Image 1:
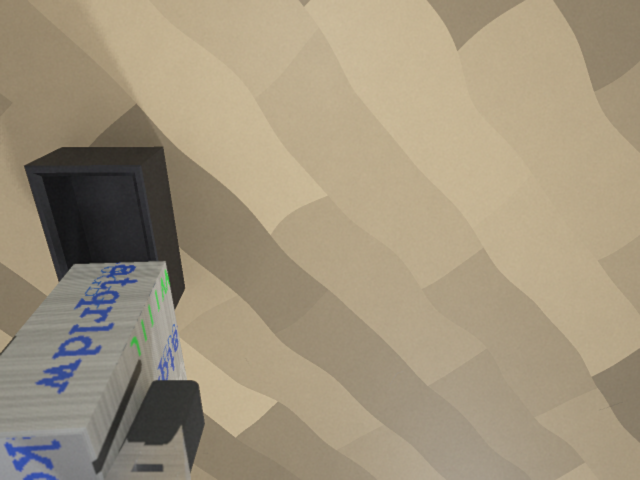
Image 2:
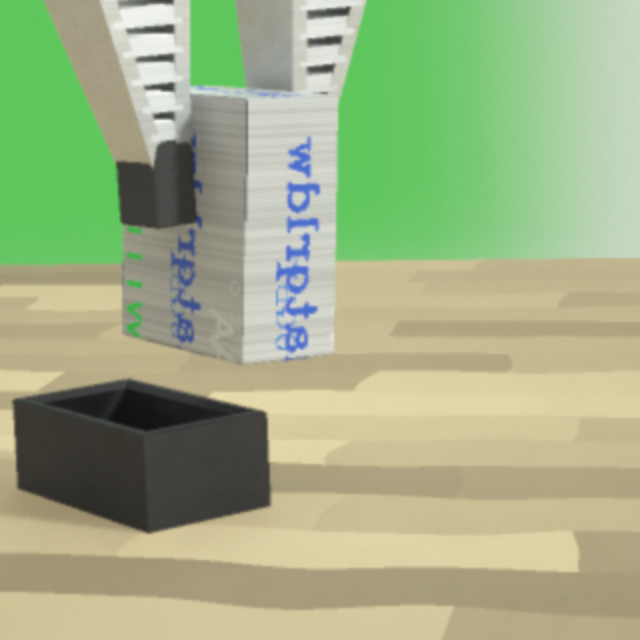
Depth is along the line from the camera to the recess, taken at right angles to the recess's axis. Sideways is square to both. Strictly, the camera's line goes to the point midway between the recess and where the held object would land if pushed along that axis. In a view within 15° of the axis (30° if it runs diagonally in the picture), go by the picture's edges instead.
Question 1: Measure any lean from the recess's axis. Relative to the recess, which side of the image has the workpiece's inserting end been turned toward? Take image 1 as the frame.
Left
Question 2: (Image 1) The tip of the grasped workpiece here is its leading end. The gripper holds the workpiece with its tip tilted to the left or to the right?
The tip is tilted to the left.
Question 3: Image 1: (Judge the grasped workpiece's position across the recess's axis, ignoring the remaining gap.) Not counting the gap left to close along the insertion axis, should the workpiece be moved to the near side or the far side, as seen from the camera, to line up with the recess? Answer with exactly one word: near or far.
near
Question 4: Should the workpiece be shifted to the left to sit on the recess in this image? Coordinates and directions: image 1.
Yes
